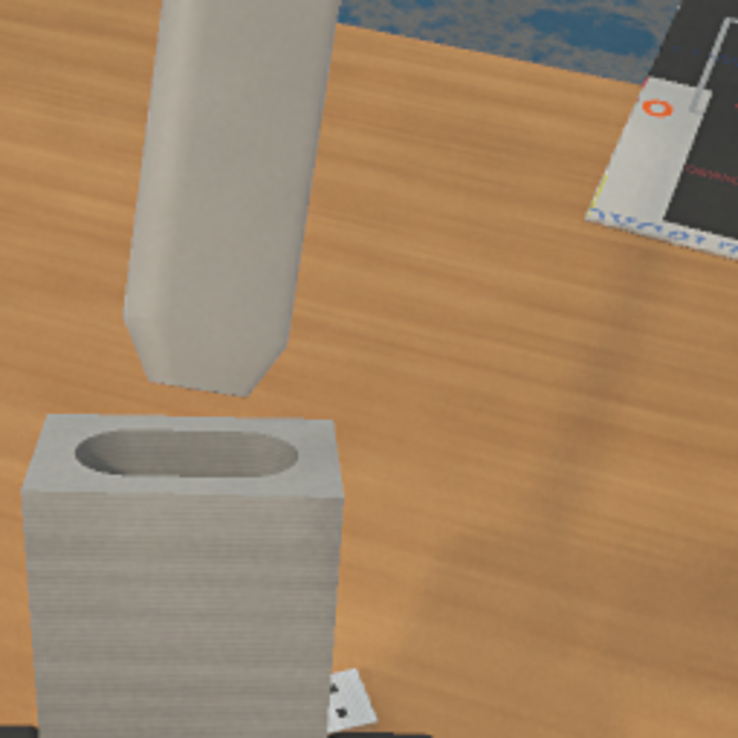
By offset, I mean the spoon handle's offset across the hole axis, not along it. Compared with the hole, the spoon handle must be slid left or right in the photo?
Left
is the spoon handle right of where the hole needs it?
yes
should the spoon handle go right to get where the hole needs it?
no
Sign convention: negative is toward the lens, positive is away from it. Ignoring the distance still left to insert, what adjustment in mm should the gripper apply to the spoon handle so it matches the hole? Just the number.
5.4
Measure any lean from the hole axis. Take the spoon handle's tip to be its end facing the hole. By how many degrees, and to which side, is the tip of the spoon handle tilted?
8° to the left
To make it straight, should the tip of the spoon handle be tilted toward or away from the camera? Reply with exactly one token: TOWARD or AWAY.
AWAY
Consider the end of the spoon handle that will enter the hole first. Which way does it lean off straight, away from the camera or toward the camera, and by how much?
Toward the camera, 21°
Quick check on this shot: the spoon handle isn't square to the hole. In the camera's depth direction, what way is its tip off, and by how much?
Toward the camera, 21°
